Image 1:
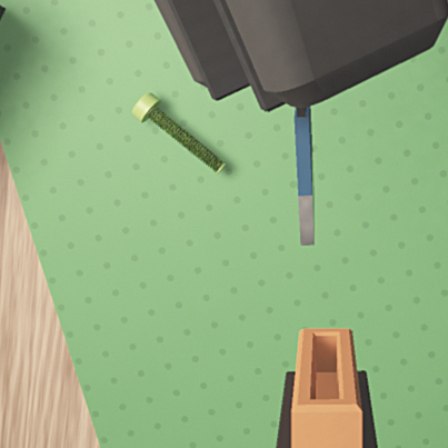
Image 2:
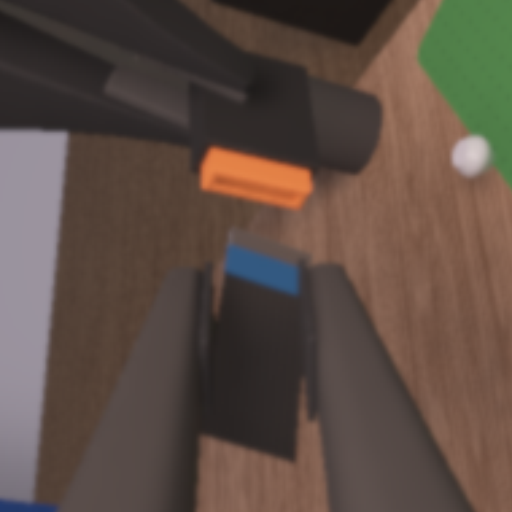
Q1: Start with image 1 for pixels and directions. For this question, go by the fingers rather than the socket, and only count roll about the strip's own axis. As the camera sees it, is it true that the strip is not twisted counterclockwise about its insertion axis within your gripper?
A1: Yes
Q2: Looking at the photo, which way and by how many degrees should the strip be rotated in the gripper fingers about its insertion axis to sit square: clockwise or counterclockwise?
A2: counterclockwise, 21.9°
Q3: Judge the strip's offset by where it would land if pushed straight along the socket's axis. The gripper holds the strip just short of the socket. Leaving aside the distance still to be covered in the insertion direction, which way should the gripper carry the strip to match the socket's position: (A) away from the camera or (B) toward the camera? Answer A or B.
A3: B
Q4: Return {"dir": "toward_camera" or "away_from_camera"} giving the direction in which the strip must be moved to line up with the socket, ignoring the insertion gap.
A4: {"dir": "toward_camera"}
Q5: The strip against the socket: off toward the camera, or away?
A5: away
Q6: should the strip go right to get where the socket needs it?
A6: yes
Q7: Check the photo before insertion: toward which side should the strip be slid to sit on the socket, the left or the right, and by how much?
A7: The right, 1.5 mm
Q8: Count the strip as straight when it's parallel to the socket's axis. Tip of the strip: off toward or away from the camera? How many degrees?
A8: Away, 10.0°
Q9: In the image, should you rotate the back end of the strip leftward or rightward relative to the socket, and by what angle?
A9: Rightward, 2.0°
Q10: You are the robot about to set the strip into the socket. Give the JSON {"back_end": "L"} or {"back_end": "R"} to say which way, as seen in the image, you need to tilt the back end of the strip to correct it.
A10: {"back_end": "R"}
